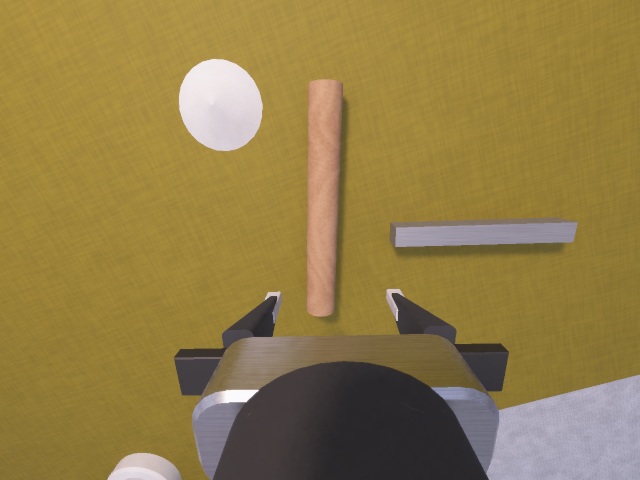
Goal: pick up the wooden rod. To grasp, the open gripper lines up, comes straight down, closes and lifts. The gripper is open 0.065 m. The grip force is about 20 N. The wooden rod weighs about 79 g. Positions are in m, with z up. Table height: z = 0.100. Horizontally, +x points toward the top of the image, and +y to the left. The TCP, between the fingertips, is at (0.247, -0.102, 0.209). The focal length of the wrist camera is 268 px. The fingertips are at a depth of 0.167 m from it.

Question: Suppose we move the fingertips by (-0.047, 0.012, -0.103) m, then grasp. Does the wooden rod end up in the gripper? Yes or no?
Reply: Yes

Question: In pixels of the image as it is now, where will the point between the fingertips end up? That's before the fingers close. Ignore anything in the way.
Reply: (318, 289)

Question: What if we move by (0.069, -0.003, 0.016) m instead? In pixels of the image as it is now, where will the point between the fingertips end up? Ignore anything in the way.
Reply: (343, 183)

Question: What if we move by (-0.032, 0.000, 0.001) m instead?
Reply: (333, 340)
